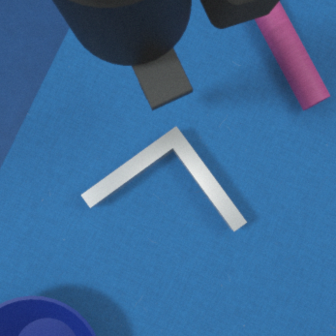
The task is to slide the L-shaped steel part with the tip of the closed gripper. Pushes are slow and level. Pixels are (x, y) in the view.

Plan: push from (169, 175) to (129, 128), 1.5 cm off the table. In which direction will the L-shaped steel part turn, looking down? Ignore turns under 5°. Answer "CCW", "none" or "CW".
none
